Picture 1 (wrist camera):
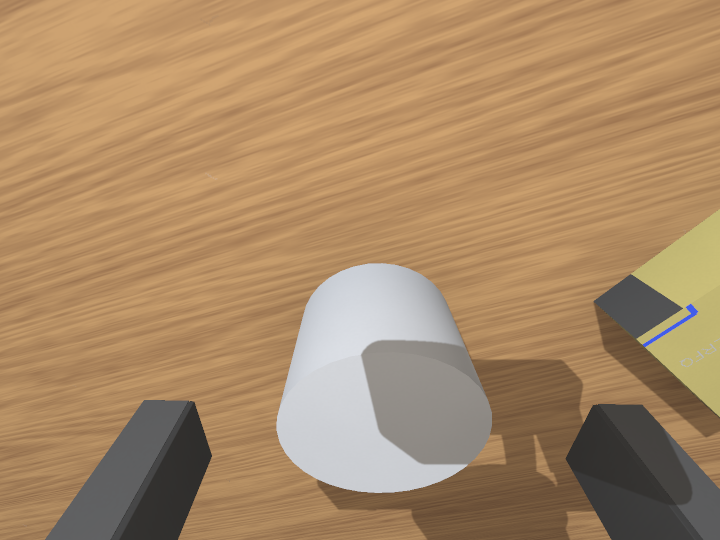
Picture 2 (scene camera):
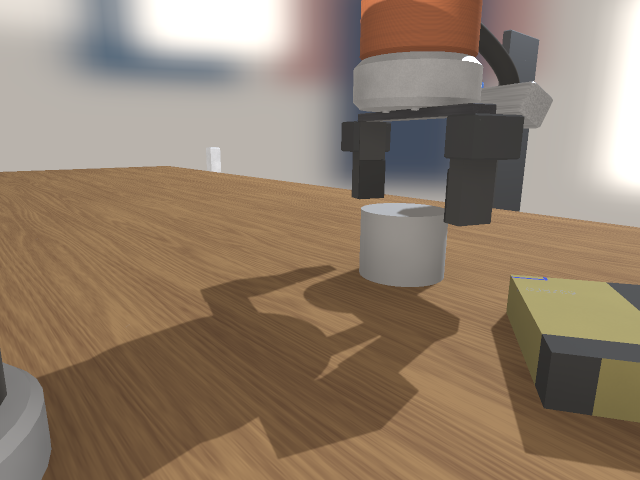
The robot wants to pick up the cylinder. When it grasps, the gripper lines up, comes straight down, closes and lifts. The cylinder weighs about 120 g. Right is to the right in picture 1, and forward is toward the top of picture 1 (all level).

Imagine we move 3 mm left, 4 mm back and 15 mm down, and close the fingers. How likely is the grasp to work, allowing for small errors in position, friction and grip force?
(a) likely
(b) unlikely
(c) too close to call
a
